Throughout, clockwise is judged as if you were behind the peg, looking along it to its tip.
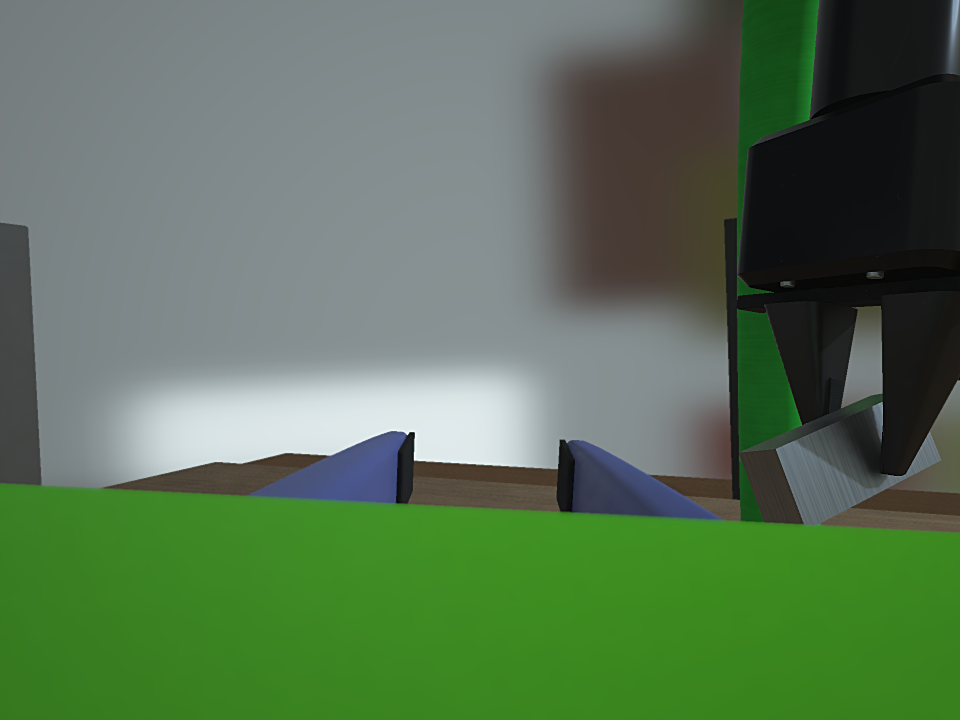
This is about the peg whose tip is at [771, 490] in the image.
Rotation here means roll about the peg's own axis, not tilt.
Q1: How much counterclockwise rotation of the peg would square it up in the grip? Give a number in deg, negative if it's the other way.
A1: 12.7

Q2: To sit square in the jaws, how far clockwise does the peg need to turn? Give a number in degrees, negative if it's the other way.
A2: -12.7
